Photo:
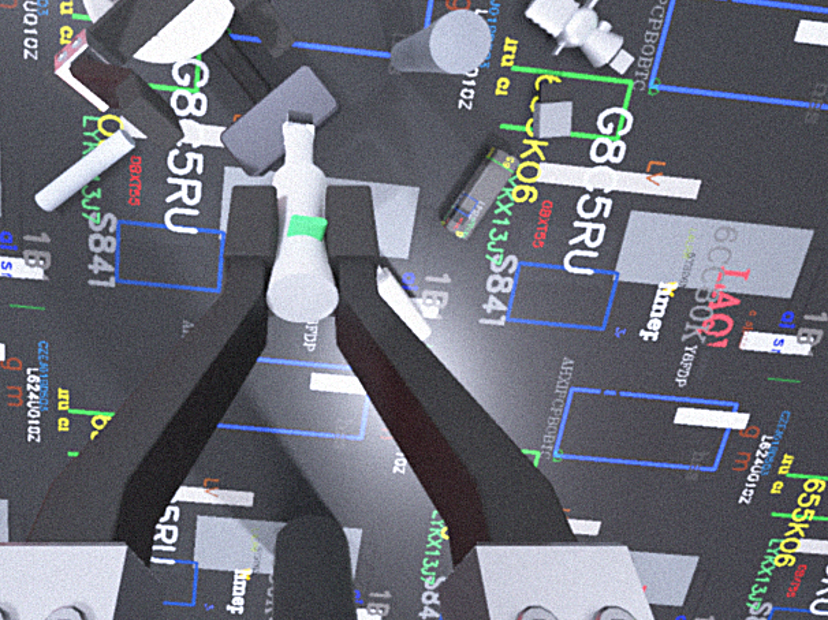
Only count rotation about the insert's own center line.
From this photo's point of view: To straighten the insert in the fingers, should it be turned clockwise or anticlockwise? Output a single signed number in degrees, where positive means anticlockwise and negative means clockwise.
11.0

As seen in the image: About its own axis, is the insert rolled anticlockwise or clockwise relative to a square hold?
clockwise
